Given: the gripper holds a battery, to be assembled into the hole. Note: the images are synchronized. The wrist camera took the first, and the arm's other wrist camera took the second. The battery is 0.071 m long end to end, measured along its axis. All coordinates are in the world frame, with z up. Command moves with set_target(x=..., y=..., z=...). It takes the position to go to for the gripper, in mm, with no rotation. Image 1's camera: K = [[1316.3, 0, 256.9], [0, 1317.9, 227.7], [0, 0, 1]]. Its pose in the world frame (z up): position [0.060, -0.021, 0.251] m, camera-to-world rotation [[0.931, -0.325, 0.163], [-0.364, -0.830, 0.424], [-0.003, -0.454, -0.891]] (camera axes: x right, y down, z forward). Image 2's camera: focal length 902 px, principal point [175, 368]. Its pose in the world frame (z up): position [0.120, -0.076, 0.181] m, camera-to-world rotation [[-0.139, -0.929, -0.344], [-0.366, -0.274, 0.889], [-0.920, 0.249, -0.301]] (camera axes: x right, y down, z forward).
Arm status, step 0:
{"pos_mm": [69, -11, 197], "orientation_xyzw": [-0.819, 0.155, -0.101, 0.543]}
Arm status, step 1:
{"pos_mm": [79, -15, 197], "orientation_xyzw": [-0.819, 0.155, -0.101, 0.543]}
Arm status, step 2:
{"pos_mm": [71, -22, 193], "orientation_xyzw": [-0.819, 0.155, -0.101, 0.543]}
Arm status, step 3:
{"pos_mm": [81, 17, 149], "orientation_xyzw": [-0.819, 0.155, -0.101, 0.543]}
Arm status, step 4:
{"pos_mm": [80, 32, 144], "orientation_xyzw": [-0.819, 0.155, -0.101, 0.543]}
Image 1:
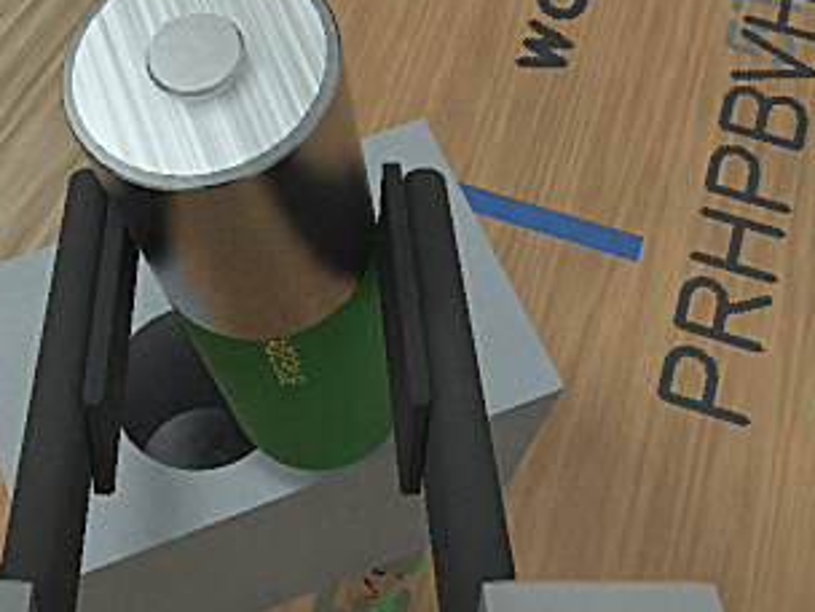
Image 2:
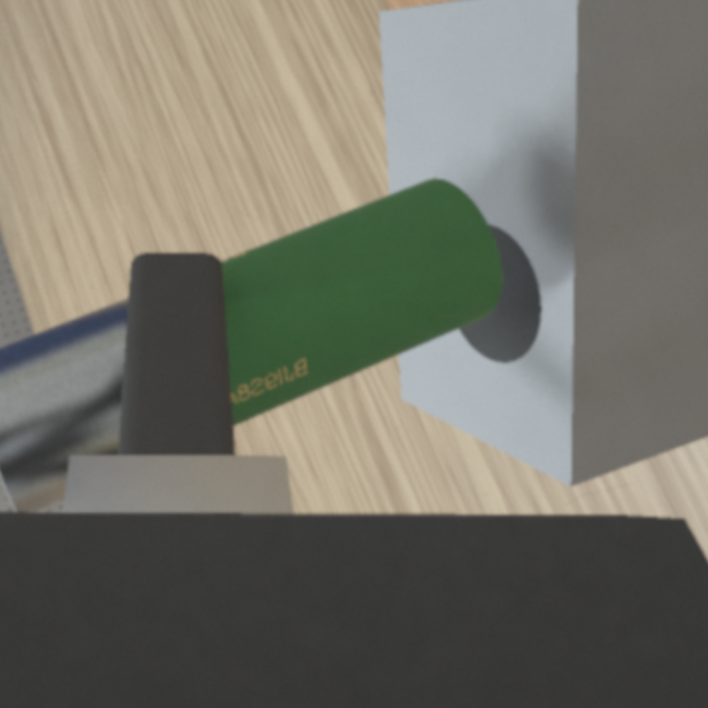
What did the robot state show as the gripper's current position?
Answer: [80, 32, 144]
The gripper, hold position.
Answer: set_target(x=80, y=32, z=144)
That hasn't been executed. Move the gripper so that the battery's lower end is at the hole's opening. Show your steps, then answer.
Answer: Now at [80, 32, 144]
Move by [-12, 11, -14]
x: 80 - 12 = 68
y: 32 + 11 = 43
z: 144 - 14 = 130
So: set_target(x=68, y=43, z=130)
